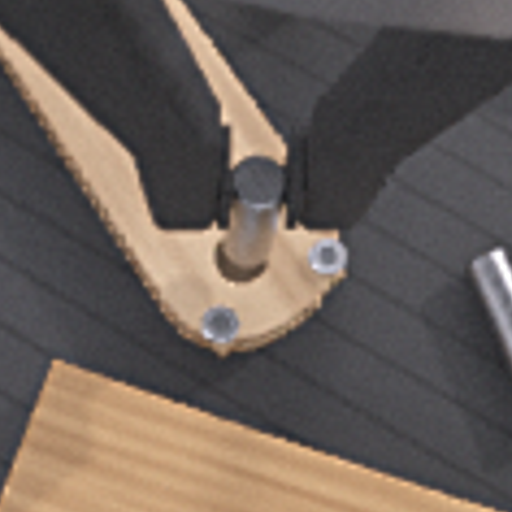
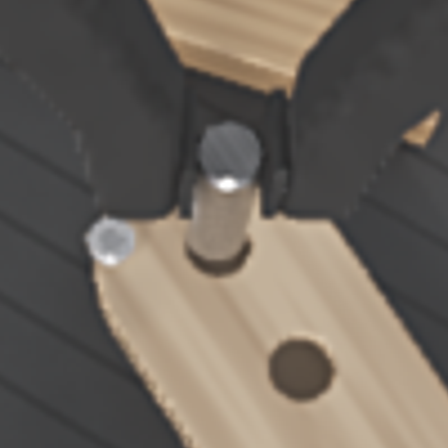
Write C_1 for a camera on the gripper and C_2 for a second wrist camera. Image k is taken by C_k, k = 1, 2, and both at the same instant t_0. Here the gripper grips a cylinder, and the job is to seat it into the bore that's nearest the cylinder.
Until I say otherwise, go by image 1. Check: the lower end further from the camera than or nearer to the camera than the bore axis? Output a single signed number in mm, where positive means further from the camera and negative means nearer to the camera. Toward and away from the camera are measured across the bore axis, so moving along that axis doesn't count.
0.4
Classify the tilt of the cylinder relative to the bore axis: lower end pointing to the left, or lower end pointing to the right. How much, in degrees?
0°
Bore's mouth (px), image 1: (241, 257)
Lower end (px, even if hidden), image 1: (247, 243)
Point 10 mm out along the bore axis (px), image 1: (244, 239)
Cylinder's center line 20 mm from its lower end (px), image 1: (254, 206)
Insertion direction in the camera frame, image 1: [0.00, 0.30, 0.95]
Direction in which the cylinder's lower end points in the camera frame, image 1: [0.00, 0.28, 0.96]
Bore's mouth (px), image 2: (218, 243)
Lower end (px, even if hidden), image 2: (215, 232)
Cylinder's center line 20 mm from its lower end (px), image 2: (224, 185)
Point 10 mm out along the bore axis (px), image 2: (222, 224)
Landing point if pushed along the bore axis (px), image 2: (213, 245)
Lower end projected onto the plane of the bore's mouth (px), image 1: (245, 255)
